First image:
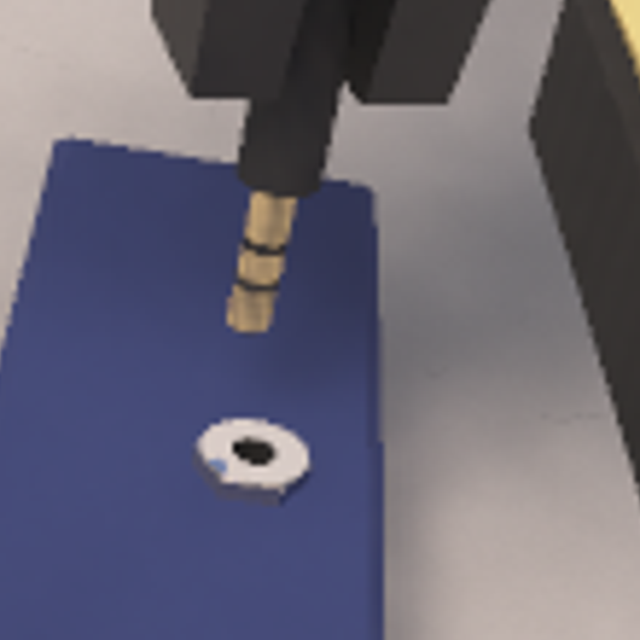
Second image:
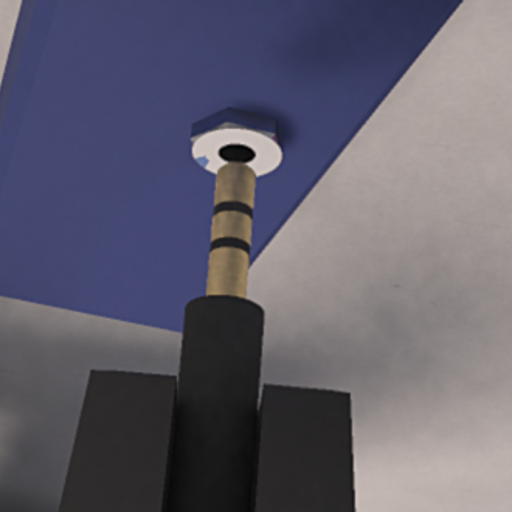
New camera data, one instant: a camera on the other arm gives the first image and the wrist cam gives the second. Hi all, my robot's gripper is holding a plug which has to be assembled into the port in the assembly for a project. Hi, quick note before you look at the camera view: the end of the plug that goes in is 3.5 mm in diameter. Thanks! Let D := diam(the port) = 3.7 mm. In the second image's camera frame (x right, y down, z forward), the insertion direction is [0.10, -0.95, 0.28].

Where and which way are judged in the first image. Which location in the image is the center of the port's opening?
(254, 451)
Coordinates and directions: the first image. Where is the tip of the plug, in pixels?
(247, 326)
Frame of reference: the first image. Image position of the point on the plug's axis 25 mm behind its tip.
(303, 50)
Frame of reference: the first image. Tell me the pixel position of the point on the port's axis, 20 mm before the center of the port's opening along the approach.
(300, 236)
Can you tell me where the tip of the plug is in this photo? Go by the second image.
(236, 169)
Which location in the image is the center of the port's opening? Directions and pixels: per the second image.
(236, 153)
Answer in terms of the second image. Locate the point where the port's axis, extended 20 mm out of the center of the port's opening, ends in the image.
(219, 342)
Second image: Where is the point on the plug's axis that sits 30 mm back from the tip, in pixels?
(209, 489)
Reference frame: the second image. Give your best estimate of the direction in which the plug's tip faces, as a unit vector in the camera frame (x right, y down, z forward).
[0.09, -0.96, 0.28]
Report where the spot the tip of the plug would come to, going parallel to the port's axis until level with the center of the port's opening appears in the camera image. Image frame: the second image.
(242, 105)
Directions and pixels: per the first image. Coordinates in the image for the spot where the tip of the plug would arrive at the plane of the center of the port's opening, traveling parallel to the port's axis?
(233, 393)
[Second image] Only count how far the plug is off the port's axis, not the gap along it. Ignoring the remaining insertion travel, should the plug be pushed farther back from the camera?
Yes.
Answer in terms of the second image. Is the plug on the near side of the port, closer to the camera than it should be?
Yes
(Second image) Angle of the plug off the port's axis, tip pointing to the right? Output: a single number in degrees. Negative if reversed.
0
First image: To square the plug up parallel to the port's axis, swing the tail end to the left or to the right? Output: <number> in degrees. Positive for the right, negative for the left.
0
